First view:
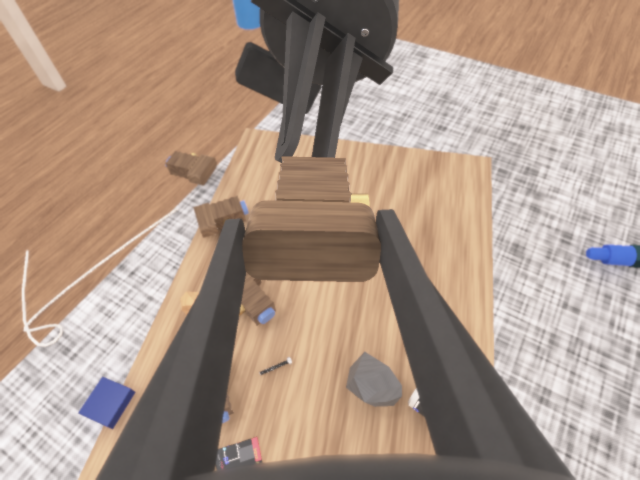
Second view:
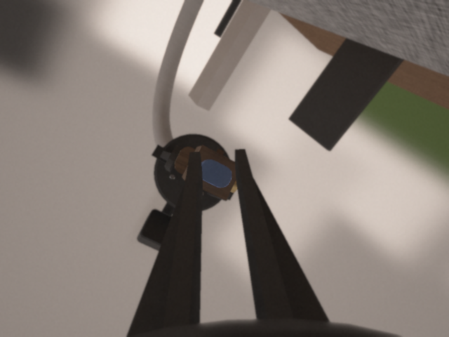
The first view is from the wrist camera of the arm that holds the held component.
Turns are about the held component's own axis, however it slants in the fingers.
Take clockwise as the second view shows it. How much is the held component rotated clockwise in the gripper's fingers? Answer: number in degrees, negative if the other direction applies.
-4.2

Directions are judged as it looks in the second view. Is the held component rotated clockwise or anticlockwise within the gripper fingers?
anticlockwise
